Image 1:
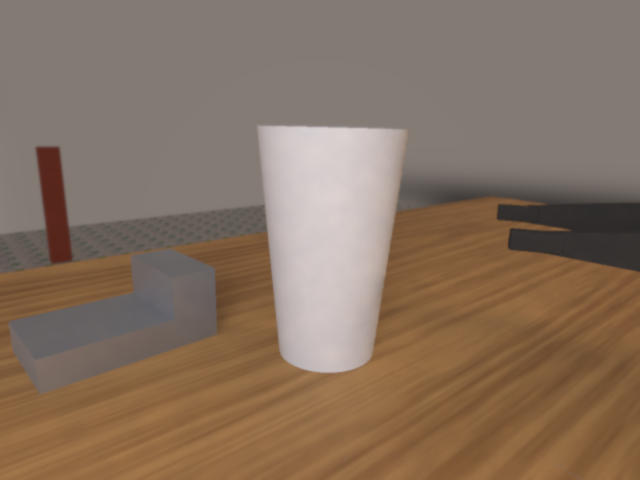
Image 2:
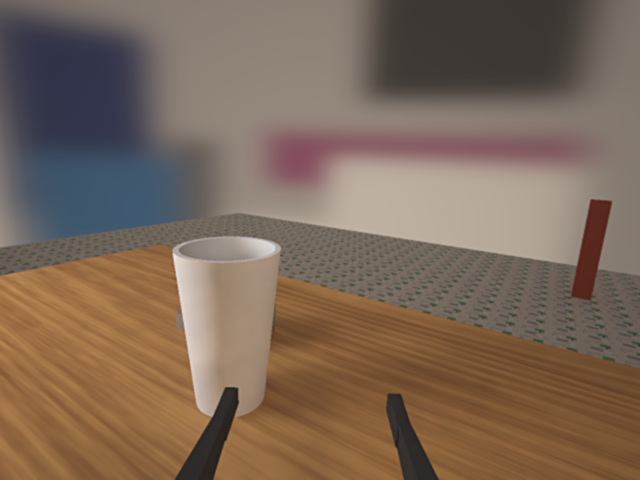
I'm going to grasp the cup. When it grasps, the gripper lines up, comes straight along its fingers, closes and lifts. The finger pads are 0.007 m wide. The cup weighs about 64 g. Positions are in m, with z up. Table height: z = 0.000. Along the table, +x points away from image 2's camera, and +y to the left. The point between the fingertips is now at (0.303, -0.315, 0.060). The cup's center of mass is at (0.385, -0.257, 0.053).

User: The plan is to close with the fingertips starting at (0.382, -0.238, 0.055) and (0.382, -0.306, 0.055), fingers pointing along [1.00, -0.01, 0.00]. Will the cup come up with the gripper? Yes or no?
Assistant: No
